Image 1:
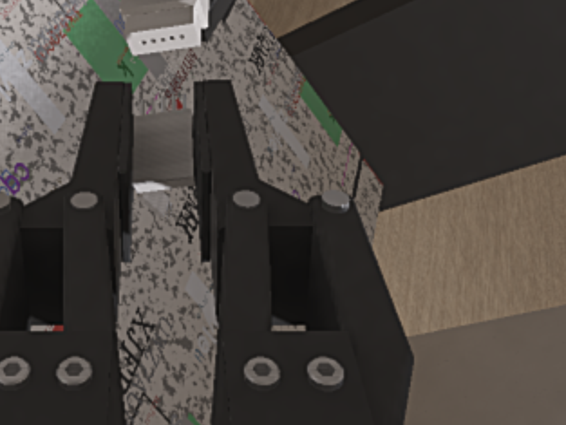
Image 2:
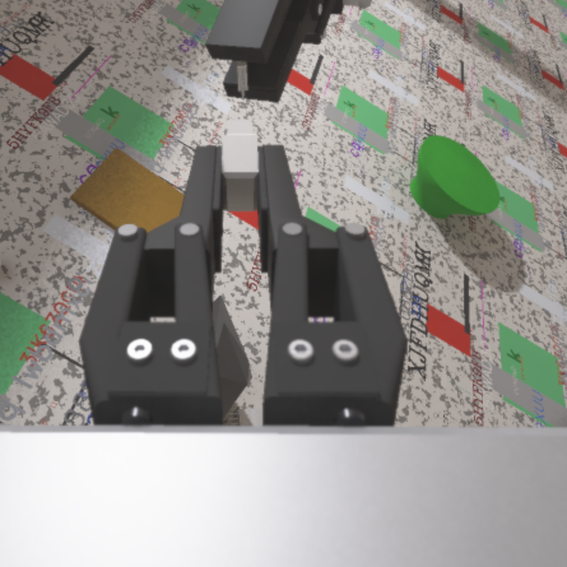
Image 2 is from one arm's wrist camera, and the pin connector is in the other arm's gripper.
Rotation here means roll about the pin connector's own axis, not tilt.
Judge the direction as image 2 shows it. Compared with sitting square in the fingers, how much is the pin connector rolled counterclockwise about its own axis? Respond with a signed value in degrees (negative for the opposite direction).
-12.2

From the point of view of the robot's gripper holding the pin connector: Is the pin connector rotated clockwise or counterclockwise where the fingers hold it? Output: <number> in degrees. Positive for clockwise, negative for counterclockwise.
-12.2

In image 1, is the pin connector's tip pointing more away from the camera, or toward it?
Away

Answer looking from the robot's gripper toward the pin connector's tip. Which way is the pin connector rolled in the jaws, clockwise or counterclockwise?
Counterclockwise

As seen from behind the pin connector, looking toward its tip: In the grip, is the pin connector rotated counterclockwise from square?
Yes
